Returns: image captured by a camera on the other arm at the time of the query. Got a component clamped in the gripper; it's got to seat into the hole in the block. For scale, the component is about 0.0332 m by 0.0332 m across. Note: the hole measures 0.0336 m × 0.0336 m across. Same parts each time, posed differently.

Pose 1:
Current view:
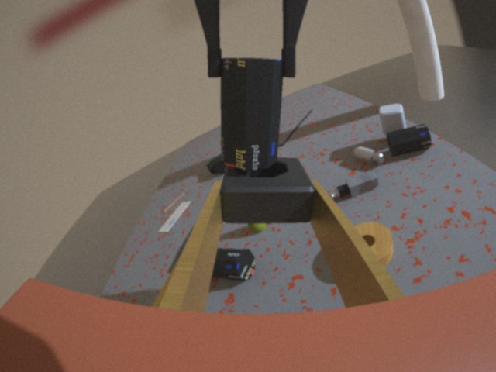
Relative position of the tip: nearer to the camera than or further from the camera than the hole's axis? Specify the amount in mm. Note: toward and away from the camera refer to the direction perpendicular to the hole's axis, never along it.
0 mm

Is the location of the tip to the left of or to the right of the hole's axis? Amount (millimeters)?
Left, 8 mm
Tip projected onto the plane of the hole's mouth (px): [248, 166]
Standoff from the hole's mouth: 5 mm

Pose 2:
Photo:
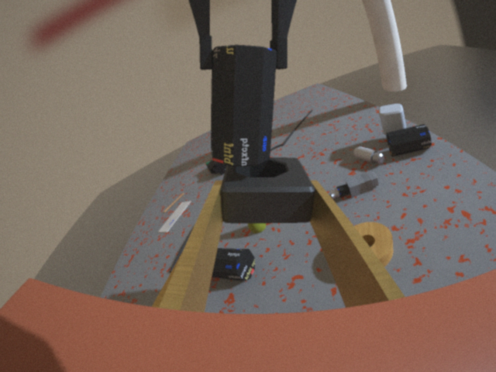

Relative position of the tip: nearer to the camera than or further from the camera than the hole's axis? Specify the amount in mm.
Nearer, 10 mm

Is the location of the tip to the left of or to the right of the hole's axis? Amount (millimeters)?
Left, 13 mm
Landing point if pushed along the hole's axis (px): [240, 172]
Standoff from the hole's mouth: 10 mm
